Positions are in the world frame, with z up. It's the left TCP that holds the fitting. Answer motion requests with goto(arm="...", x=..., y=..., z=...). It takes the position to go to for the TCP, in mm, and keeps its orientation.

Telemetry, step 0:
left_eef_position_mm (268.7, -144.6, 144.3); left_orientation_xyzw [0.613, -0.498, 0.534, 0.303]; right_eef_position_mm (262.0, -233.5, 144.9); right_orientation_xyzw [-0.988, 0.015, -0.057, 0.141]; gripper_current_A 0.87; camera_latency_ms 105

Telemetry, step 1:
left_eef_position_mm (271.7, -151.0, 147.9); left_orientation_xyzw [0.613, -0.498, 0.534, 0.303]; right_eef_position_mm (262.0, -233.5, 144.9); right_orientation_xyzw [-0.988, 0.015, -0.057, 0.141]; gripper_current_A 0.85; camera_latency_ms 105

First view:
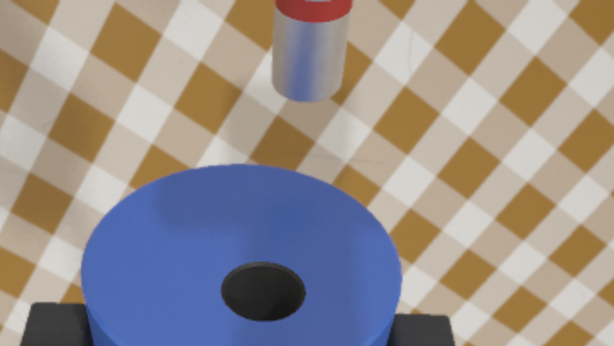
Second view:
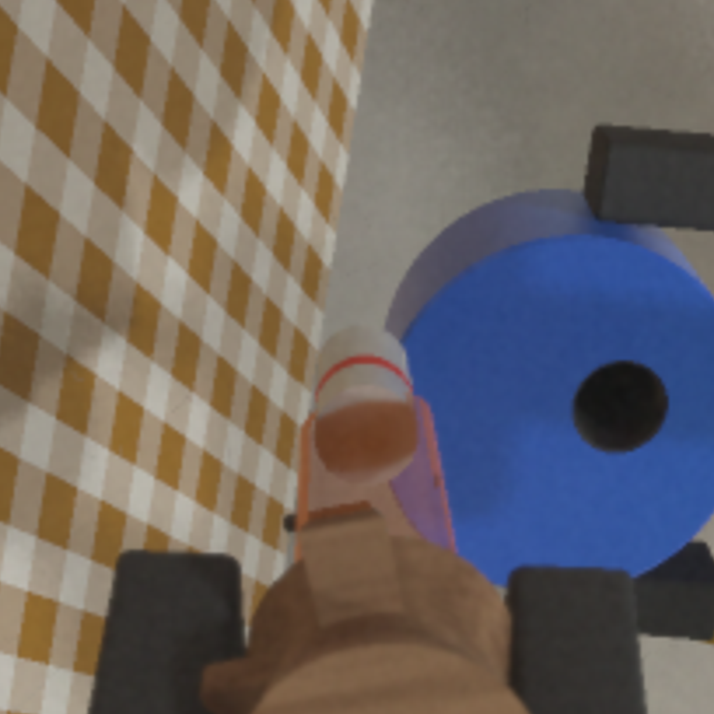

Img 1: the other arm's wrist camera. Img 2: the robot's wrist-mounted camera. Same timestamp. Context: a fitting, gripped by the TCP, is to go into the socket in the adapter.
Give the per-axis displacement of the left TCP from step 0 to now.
(3.0, -6.4, 3.6)
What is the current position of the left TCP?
(271.7, -151.0, 147.9)
